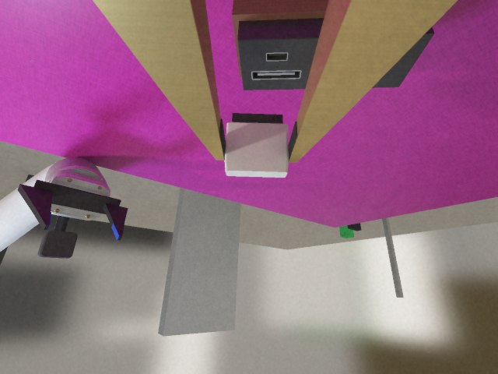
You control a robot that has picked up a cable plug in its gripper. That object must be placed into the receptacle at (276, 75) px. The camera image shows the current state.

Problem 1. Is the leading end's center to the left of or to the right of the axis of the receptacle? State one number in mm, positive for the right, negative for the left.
-12

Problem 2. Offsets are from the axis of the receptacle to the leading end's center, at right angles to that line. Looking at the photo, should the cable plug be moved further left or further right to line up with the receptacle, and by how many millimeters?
Further right, 12 mm

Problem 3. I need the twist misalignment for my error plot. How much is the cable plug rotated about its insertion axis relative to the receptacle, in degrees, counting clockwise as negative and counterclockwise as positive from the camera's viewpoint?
-4°

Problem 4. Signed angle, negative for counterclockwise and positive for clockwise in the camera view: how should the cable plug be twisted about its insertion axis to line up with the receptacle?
-4°

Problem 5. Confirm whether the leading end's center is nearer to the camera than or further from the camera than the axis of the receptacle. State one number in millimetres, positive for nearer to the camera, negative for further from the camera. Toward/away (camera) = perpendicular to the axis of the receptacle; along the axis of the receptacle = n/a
-1

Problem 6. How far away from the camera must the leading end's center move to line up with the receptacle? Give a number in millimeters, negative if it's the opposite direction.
-1

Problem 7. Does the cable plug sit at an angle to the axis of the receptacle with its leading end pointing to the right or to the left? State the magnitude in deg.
0°

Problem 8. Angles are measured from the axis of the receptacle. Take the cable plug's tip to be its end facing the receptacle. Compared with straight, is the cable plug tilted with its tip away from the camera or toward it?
It's tilted with its tip toward the camera.

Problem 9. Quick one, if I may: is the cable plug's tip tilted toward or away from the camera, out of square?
Toward
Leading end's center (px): (257, 115)
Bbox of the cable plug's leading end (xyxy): [232, 112, 283, 118]
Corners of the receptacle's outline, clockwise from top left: (252, 72), (300, 71), (299, 77), (252, 78)
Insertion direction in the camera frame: [0.03, -0.92, 0.39]
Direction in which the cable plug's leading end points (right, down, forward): [0.03, -0.97, 0.26]
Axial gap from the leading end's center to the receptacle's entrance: 32 mm
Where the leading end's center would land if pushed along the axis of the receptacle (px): (258, 76)
